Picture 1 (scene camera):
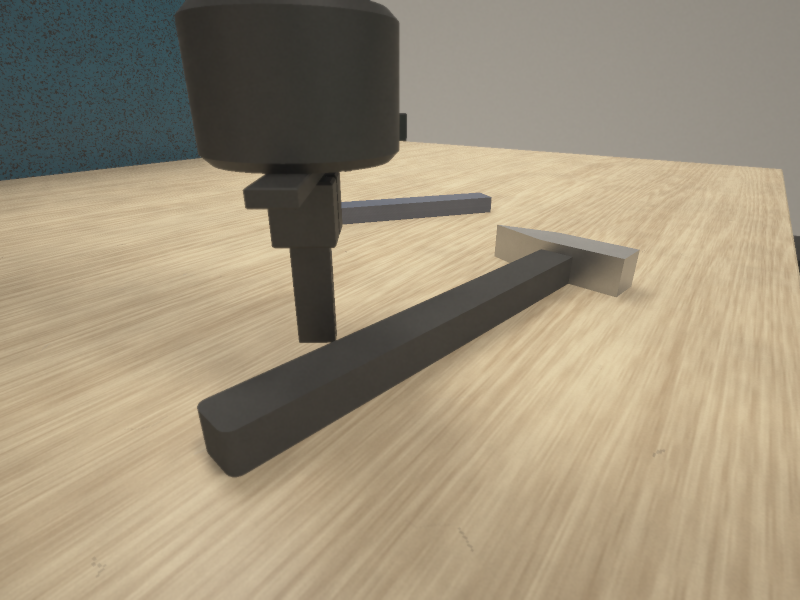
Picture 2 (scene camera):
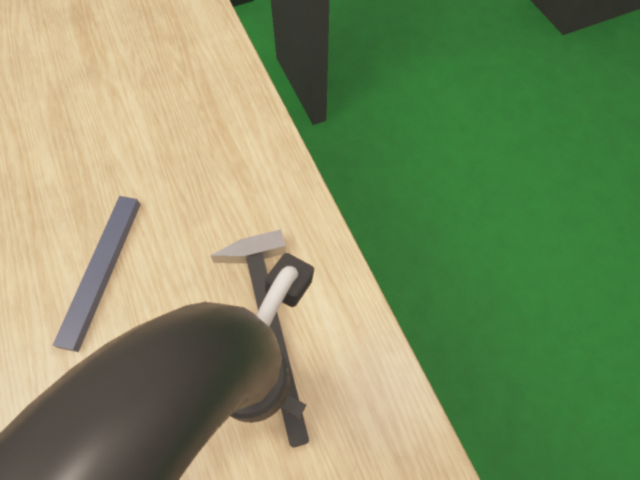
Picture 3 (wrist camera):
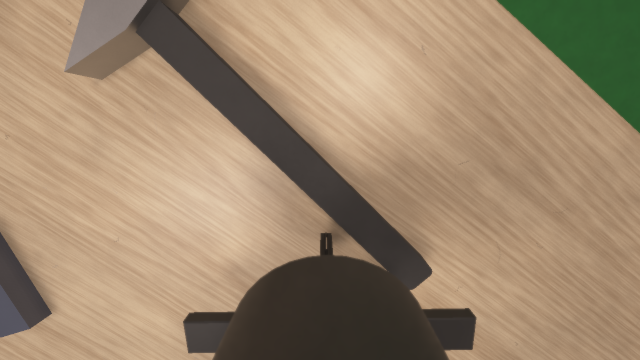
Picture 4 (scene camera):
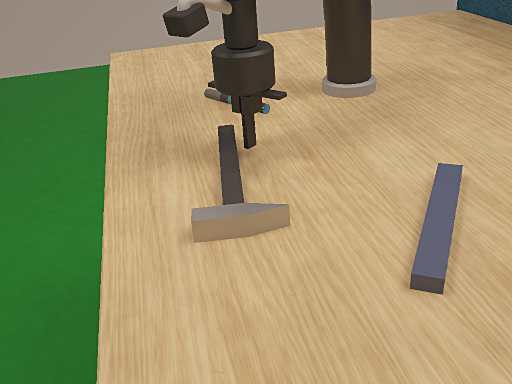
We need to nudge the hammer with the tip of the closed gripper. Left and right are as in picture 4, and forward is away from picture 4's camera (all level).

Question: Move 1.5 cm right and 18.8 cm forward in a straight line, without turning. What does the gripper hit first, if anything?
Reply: The marker
